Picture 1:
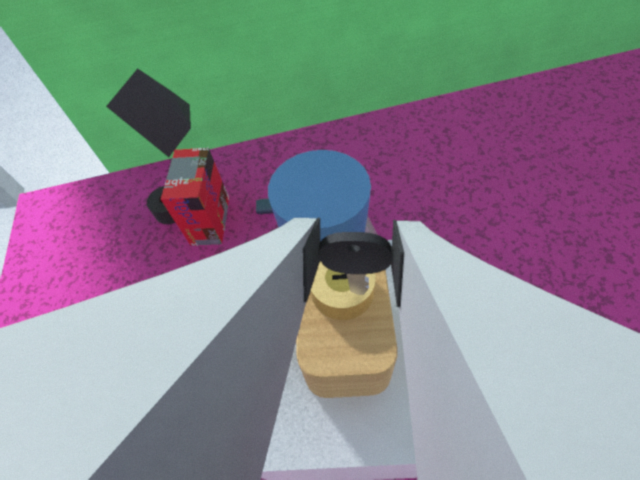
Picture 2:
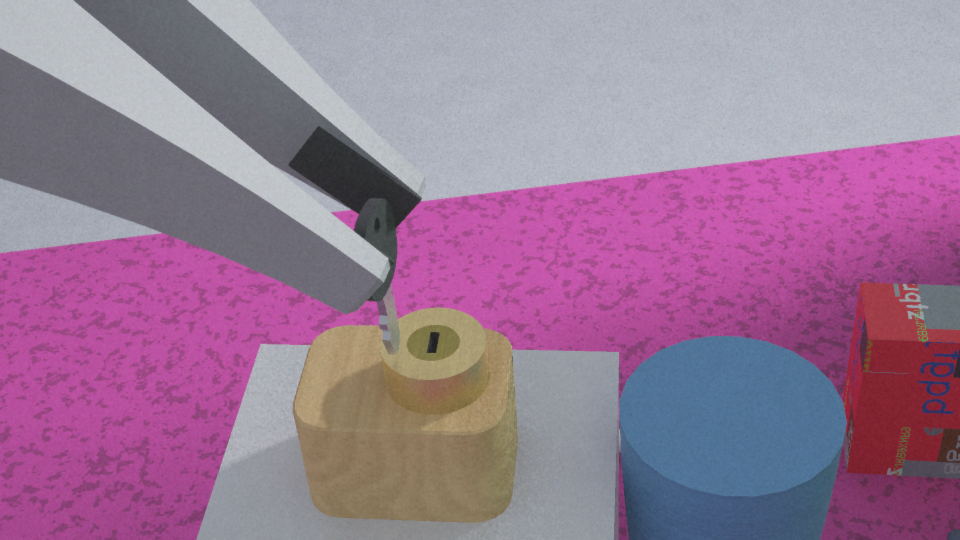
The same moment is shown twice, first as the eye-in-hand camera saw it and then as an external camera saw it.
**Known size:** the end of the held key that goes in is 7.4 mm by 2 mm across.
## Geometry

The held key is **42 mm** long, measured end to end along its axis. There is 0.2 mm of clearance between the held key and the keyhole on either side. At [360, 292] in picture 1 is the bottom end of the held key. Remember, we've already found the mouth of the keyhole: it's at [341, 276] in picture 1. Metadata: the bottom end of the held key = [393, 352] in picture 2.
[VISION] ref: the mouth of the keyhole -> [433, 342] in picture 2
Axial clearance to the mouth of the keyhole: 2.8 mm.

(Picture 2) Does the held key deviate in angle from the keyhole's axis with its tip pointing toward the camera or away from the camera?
Toward
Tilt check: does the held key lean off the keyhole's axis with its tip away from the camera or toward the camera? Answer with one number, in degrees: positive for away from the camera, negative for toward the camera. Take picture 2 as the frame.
-5
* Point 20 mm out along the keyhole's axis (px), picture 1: [340, 250]
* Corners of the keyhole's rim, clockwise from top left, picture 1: [331, 274], [351, 273], [351, 278], [332, 280]
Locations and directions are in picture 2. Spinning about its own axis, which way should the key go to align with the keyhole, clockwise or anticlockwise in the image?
It should go anticlockwise.
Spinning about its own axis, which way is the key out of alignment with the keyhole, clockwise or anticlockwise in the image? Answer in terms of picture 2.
It's out clockwise.
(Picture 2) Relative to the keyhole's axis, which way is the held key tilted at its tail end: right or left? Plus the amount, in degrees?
2 deg left
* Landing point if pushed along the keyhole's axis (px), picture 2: [394, 360]
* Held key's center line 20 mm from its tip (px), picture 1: [357, 269]
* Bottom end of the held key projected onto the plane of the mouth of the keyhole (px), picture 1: [360, 295]
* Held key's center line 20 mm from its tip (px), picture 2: [381, 286]
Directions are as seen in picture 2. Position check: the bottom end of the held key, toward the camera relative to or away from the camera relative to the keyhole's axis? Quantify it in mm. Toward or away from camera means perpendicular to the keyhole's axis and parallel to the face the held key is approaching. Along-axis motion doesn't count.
4.6 mm toward
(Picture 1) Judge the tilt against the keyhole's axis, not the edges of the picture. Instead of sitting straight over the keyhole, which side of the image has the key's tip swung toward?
Right
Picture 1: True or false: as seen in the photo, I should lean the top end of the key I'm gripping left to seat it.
False
